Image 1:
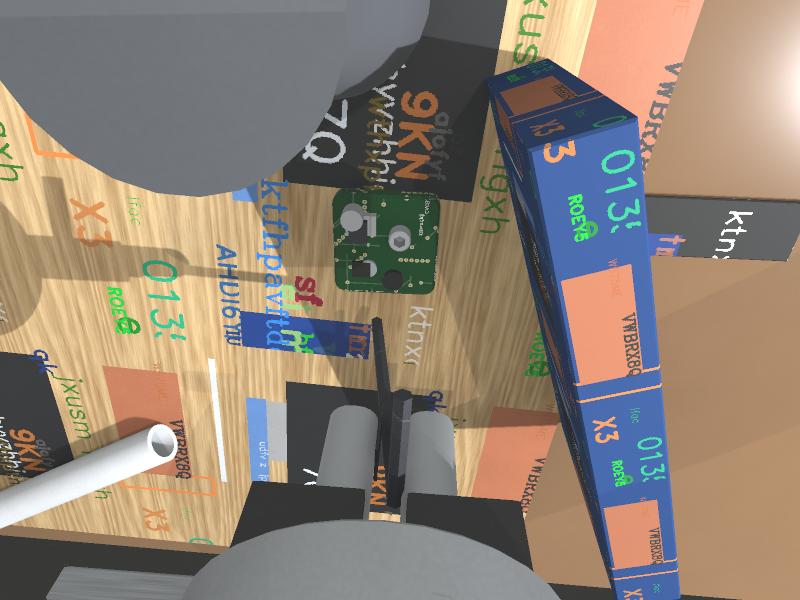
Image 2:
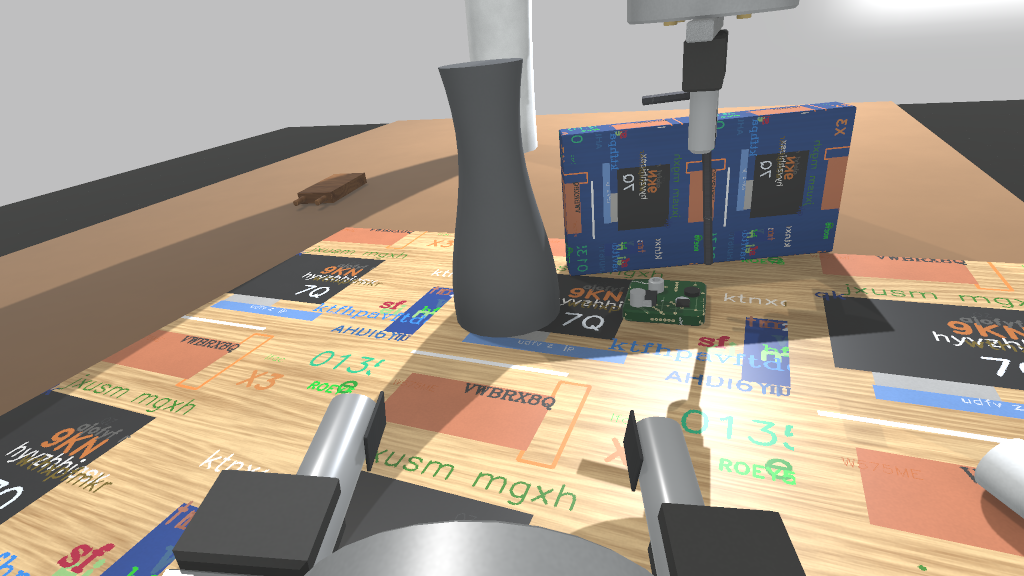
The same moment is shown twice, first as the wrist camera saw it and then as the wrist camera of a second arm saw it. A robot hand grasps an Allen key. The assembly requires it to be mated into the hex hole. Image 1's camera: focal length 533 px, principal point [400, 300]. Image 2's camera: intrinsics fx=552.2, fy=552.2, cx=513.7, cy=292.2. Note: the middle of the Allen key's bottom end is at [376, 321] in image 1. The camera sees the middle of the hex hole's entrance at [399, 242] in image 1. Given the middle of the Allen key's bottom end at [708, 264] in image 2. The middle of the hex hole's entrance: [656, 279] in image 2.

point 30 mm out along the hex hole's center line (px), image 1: [395, 288]
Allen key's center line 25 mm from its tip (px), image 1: [381, 364]
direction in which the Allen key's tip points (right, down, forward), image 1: [-0.09, -0.46, 0.89]
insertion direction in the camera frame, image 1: [0.04, -0.52, 0.86]
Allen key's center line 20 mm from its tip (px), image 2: [707, 220]
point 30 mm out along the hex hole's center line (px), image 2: [657, 220]
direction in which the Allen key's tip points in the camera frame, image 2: [0.12, 0.95, 0.30]
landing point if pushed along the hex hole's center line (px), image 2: [706, 288]
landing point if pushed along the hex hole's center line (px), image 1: [379, 302]

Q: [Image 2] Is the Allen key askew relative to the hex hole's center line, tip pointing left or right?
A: right

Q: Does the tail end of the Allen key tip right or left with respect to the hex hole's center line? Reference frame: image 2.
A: left

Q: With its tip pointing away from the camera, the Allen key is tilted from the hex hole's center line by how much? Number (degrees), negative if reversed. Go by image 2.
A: -8

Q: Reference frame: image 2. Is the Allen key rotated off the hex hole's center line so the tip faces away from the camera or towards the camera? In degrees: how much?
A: 8° towards

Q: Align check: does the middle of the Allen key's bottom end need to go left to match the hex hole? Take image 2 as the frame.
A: yes

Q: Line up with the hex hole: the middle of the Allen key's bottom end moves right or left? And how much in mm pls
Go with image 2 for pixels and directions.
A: 23.0 mm left

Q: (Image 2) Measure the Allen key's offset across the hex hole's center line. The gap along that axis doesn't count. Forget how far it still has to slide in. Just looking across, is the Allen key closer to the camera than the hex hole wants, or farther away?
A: closer

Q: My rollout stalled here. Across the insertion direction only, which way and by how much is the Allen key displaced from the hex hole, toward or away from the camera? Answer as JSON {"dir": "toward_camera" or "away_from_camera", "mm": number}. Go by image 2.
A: {"dir": "toward_camera", "mm": 7.3}
